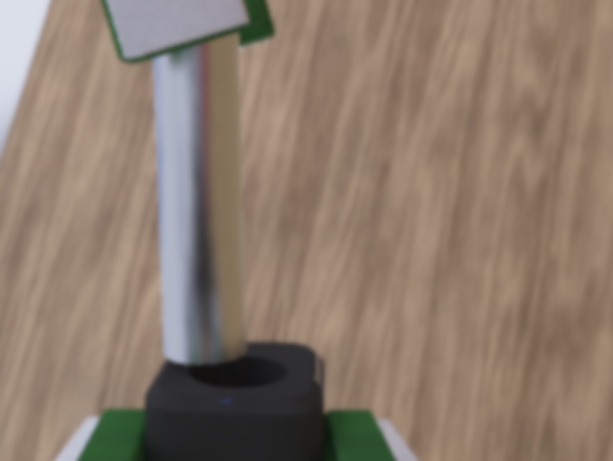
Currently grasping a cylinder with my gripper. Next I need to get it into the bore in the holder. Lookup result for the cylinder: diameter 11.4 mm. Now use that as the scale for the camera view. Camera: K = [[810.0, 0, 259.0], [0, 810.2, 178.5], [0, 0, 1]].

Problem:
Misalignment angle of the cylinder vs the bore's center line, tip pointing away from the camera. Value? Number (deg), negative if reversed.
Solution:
1

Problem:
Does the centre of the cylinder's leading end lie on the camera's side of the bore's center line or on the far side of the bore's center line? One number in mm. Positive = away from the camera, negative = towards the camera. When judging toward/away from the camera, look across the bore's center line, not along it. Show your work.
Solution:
Tip at (205, 350), bore at (237, 371)
Gap along the axis ≈ 1.9 mm
Pushed straight in, it lands at (205, 364)
Its miss has a component of 7.2 px away from the camera
Scale that way ≈ 2.39 px/mm
Offset = 7.2 / 2.39 = 3.0 mm
Answer: 3.0

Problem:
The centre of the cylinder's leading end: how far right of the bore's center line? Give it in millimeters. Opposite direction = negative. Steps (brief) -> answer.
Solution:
Tip at (205, 350), bore at (237, 371)
Gap along the axis ≈ 1.9 mm
Pushed straight in, it lands at (205, 364)
Its miss has a component of 32.4 px left
Scale that way ≈ 7.35 px/mm
Offset = 32.4 / 7.35 = 4.4 mm
Answer: -4.4

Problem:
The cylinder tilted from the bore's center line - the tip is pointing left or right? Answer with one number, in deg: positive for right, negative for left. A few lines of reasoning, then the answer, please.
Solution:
Tip at (205, 350)
30 mm back along its center line: (198, 132)
If it were straight, that would be at (205, 132)
The difference has a component of 6.9 px left
At about 7.48 px/mm, that's 6.9 / 7.48 = 0.9 mm
Its back end leans asin(0.9 / 30) = 2° that way, so its tip points right
Answer: 2
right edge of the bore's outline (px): (287, 370)
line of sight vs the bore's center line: 71°
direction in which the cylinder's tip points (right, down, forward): [0.02, 0.99, 0.11]
